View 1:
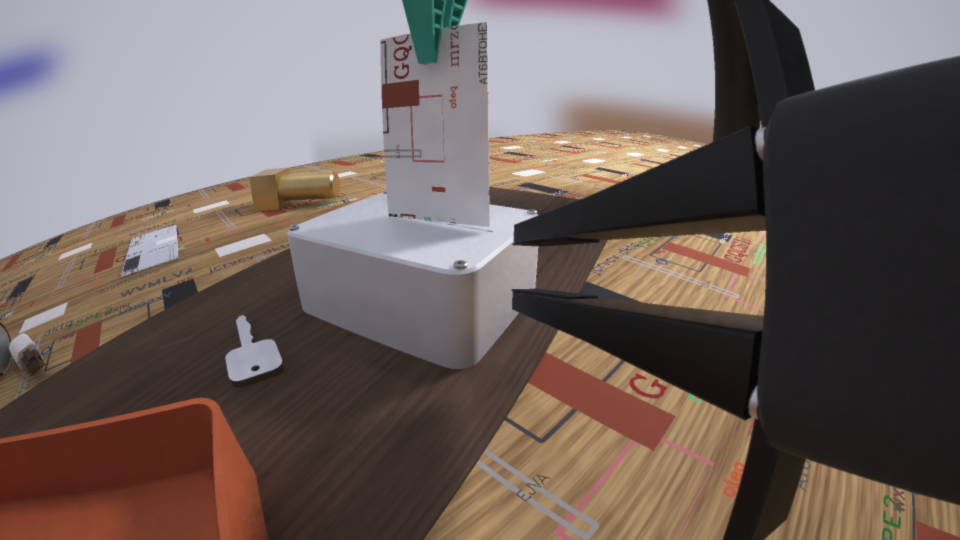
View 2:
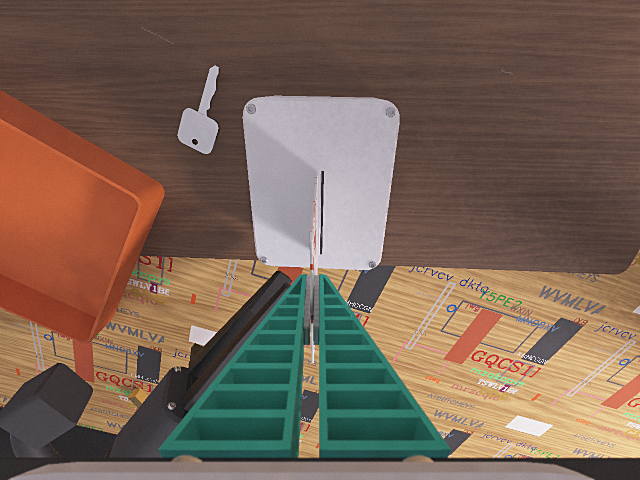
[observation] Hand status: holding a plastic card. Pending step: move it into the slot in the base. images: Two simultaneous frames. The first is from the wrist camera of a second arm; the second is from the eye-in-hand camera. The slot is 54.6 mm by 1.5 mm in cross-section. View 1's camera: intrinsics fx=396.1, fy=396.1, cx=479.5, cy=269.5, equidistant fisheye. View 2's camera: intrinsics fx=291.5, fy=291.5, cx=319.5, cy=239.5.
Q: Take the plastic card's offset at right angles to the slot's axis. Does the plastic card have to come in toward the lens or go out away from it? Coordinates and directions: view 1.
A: out
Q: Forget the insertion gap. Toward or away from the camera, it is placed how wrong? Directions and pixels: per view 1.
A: Too much toward the camera
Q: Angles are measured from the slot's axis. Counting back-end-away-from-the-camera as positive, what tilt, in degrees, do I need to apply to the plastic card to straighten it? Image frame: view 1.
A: -3 degrees
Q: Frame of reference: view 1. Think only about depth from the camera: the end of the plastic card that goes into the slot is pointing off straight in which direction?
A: Toward the camera
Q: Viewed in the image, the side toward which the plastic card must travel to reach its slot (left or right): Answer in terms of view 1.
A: Right
